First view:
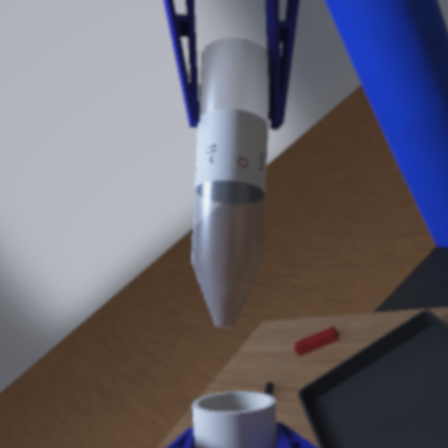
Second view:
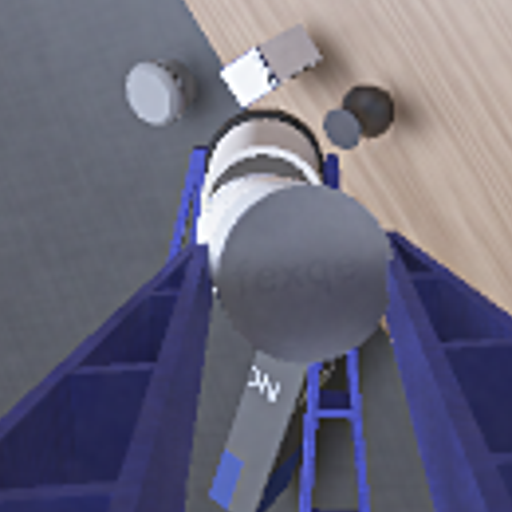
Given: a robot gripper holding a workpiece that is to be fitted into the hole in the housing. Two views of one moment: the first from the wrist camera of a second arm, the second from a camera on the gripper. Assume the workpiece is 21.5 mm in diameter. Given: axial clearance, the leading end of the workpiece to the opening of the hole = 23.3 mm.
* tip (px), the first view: (224, 326)
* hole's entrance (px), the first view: (234, 401)
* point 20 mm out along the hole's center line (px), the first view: (231, 337)
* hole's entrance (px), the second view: (262, 208)
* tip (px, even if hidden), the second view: (250, 229)
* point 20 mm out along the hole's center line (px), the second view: (261, 232)
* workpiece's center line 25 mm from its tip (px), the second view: (263, 238)
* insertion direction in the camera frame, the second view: [-0.06, -0.12, 0.99]
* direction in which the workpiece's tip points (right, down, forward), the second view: [-0.17, 0.05, 0.98]
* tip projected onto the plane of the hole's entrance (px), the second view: (253, 202)
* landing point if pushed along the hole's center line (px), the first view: (227, 400)
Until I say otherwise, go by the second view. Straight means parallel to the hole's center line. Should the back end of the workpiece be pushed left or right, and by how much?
Left, 6°
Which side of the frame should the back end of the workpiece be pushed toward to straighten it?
Left
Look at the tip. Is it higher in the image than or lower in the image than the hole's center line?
higher
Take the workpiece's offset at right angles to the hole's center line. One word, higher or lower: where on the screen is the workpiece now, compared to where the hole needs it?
higher
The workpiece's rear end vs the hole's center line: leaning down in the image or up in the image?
up
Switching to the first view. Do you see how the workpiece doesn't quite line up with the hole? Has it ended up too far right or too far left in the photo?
It's ended up too far left.
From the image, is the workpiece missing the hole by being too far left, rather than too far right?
Yes
